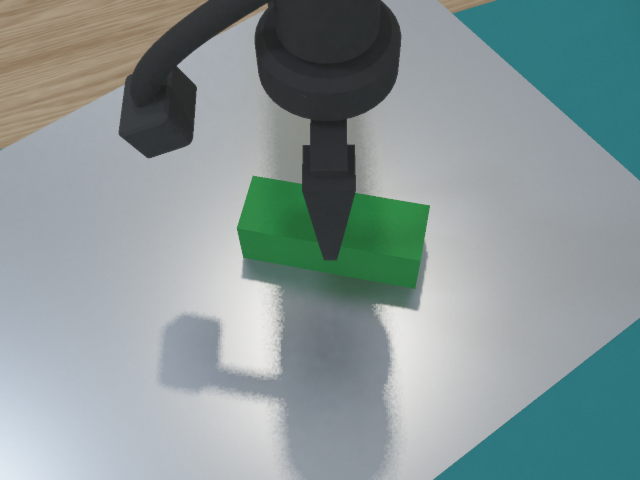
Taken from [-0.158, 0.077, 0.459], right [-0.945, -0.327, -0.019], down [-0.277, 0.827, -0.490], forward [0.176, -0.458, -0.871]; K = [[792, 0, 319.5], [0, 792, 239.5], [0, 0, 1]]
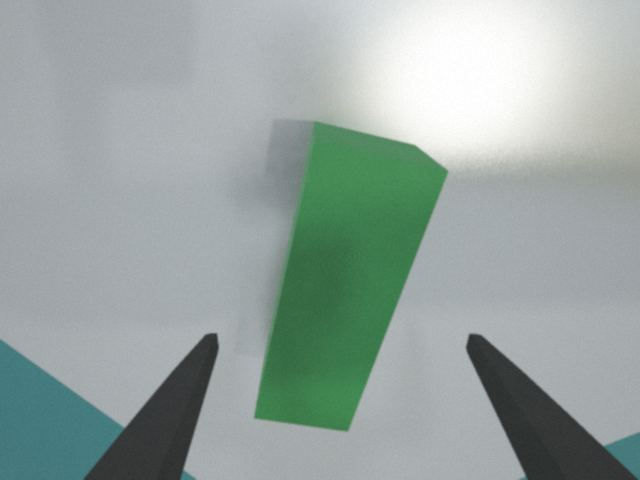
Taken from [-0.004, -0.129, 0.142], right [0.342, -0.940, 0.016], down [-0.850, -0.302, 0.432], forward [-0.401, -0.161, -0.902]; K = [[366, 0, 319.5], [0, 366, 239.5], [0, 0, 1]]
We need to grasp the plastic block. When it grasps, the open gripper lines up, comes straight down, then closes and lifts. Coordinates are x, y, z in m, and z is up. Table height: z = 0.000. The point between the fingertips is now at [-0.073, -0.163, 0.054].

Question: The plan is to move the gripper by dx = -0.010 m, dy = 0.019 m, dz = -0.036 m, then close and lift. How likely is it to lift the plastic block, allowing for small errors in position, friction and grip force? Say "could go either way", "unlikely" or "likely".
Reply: could go either way

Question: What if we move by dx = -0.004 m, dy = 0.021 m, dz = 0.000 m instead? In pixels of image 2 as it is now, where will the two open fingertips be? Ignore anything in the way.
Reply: [147, 332] and [401, 332]
